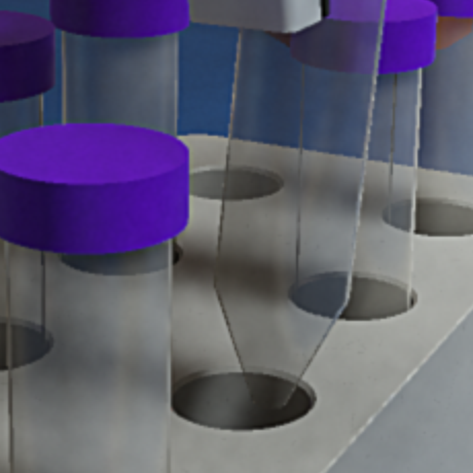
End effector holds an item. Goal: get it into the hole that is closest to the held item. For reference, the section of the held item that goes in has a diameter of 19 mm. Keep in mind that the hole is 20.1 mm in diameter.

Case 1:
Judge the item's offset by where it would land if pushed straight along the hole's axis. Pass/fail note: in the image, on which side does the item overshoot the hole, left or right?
Right

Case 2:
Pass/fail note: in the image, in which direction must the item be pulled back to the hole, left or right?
Left

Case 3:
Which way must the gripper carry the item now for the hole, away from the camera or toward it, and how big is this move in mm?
Away from the camera, 2.1 mm.

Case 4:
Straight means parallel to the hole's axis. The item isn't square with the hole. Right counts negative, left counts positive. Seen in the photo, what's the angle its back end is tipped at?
-5°

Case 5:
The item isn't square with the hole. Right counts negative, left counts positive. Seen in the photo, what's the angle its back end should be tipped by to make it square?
5°

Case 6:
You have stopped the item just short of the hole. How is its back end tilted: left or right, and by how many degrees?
Right, 5°
